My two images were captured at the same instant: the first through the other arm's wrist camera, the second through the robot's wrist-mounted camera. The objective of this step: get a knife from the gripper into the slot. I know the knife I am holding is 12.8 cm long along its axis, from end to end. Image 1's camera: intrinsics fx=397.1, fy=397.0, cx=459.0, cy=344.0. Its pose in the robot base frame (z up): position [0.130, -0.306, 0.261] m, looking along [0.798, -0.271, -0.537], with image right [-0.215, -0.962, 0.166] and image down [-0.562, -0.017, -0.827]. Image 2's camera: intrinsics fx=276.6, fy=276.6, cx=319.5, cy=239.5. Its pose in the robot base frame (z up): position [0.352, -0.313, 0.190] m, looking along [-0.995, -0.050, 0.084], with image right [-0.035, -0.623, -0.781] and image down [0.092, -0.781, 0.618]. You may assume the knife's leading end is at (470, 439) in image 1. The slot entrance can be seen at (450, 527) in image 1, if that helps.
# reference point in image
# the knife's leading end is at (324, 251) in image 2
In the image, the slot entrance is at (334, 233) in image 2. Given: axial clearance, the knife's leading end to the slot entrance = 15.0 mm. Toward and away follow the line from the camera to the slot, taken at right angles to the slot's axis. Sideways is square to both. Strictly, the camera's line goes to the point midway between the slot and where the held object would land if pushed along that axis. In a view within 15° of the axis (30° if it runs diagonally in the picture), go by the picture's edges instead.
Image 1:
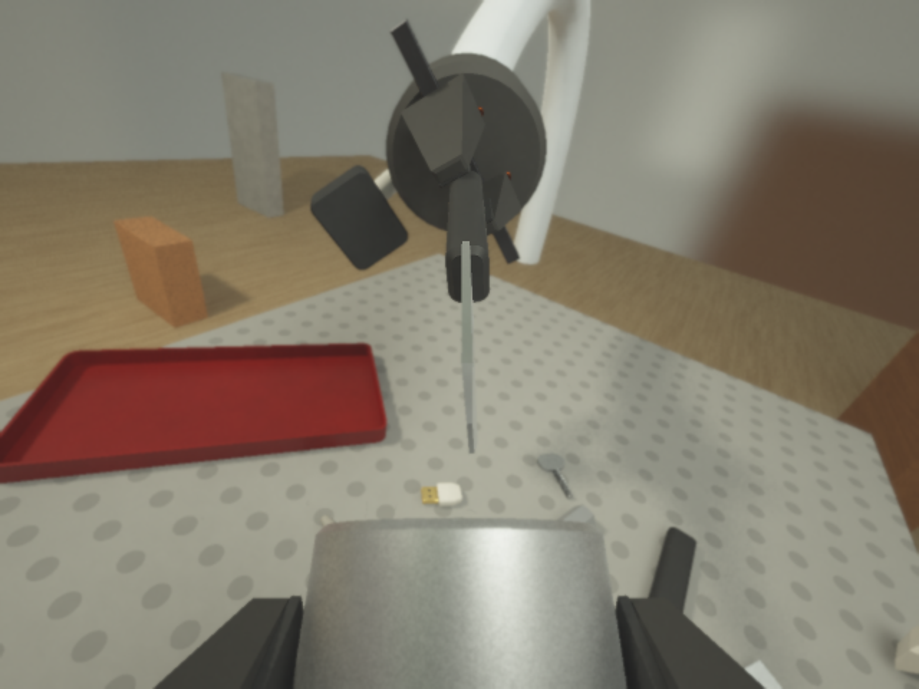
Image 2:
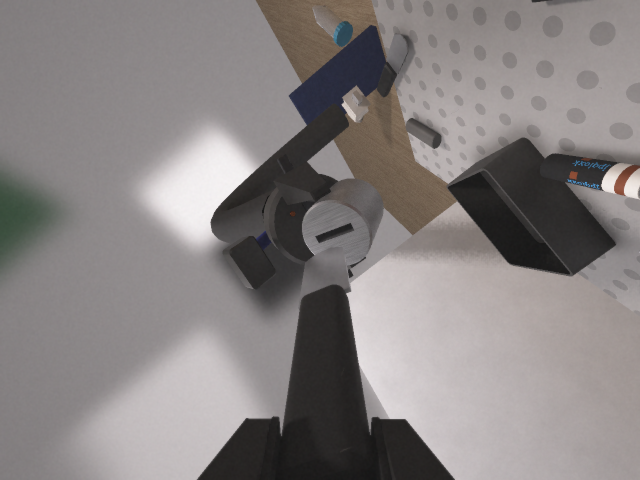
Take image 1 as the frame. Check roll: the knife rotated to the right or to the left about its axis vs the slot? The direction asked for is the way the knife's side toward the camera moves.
left

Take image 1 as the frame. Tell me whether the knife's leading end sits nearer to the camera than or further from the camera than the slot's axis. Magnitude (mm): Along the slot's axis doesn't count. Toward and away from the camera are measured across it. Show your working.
Image 1: leading end at (470, 439), slot at (450, 527)
Image 2: leading end at (324, 251), slot at (334, 233)
Let g be the gap along the axis, d the offset away from image 1's camera, and s the offset to the right in image 1
s ≈ 3.8 mm
In image 1 it looks 15.2 mm out along the axis: 1.0 g - 0.05 d = 15.2
In image 2 it looks 12.7 mm out along the axis: 0.54 g - 0.72 d + 0.45 s = 12.7
Solving: g = 15.0 mm, d = -4.0 mm
Final answer: 4.0 mm nearer

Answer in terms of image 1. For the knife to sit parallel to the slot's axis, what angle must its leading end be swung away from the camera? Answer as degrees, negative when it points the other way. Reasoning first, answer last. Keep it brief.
Leading end at (470, 439)
50 mm back along its center line: (468, 292)
If it were straight, that would be at (468, 238)
The difference has a component of 44.0 px further from the camera
At about 2.39 px/mm, that's 44.0 / 2.39 = 18.4 mm
Its back end leans asin(18.4 / 50) = 22° that way, so its leading end points nearer to the camera
Final answer: +22

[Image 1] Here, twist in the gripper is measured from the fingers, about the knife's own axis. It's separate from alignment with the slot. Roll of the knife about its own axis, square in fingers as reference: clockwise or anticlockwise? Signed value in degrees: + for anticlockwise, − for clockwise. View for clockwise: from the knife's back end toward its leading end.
+24

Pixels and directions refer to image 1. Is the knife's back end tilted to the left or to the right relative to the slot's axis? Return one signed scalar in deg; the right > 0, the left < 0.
0

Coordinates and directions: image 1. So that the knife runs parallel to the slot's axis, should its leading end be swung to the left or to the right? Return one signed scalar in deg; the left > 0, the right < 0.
0
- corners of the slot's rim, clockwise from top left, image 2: (314, 236), (350, 222), (354, 230), (318, 243)
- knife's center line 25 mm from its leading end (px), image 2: (324, 268)
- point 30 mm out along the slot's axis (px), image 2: (318, 256)
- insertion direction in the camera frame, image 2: [0.34, -0.46, 0.82]
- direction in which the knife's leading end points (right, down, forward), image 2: [0.01, -0.33, 0.94]
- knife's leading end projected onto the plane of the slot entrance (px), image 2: (331, 240)
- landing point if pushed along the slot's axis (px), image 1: (471, 526)

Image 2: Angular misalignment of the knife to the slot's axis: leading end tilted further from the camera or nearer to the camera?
further

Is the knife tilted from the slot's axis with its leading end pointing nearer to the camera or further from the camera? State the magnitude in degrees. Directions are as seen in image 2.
18° further
